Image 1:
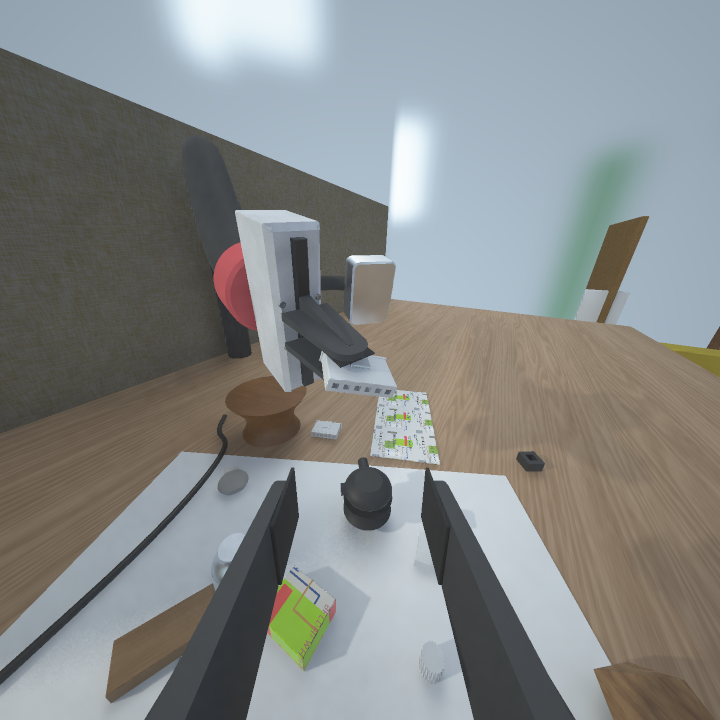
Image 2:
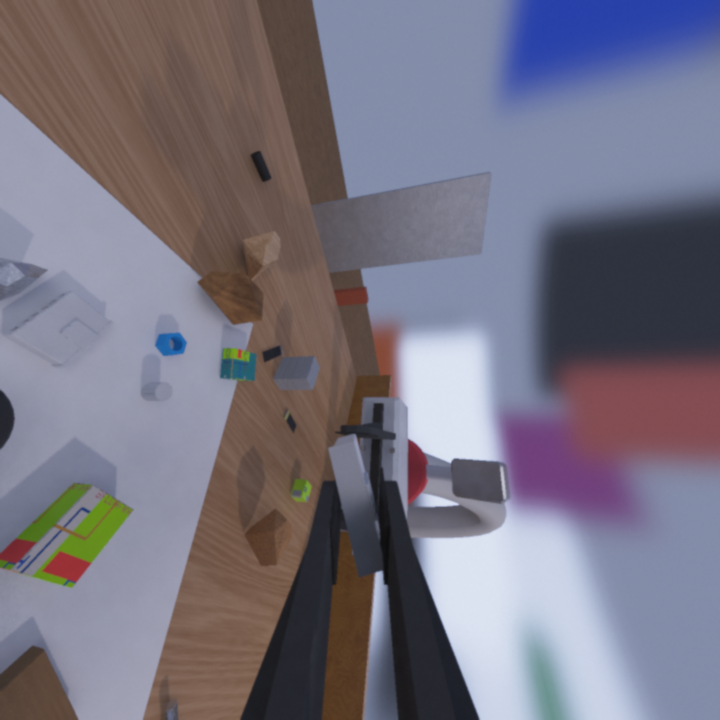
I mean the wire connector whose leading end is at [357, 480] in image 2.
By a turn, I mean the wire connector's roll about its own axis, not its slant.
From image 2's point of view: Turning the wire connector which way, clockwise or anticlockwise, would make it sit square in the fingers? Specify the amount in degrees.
Clockwise, 15°
